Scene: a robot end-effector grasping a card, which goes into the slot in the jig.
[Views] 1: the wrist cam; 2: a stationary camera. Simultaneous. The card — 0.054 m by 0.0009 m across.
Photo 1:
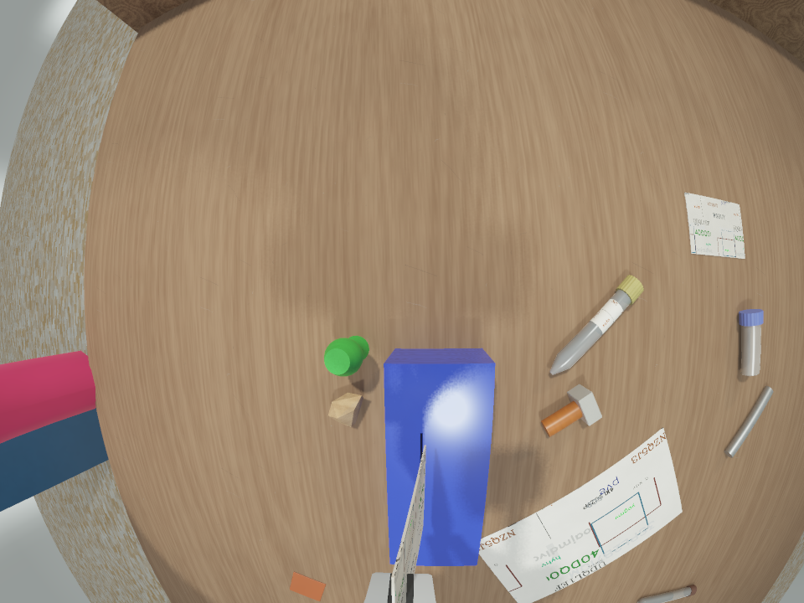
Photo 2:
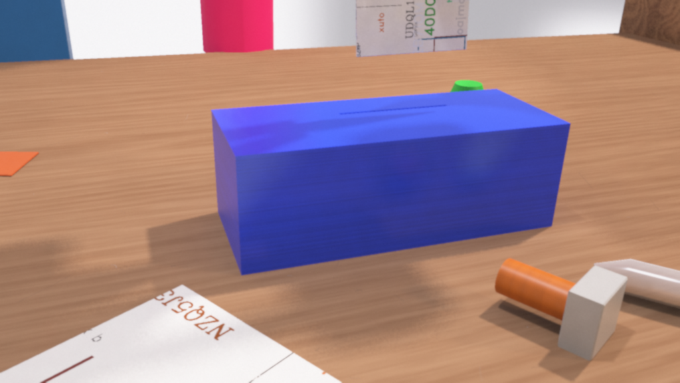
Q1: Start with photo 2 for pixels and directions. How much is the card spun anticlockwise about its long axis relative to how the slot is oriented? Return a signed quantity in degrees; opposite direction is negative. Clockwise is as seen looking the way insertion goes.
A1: -1

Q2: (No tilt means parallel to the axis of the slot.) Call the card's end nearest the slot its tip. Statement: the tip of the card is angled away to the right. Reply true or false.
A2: true

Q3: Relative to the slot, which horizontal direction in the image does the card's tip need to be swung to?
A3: Left

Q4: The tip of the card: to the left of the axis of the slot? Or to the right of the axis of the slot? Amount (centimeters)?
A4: 0.67 cm right

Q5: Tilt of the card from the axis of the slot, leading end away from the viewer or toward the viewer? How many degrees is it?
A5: 3 degrees toward

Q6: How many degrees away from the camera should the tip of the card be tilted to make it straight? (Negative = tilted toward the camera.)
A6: 3°

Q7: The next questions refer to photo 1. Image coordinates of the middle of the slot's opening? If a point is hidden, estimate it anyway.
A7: (421, 473)

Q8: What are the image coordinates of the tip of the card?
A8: (423, 489)

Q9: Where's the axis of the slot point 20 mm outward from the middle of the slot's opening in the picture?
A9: (419, 491)

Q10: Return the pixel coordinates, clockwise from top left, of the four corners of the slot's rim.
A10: (420, 435), (422, 435), (421, 507), (419, 507)

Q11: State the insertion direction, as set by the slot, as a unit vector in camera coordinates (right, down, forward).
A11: [0.10, -0.02, 0.99]

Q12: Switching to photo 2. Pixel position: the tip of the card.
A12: (412, 53)

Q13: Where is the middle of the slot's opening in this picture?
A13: (394, 109)

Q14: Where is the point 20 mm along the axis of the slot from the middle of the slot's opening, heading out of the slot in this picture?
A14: (397, 67)

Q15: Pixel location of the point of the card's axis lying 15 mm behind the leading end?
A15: (413, 18)

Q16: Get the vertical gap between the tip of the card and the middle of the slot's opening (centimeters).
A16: 2.67

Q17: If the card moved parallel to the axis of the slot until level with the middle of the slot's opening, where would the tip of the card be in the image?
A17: (408, 110)

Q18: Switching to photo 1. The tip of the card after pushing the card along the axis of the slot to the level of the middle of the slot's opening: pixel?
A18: (425, 465)
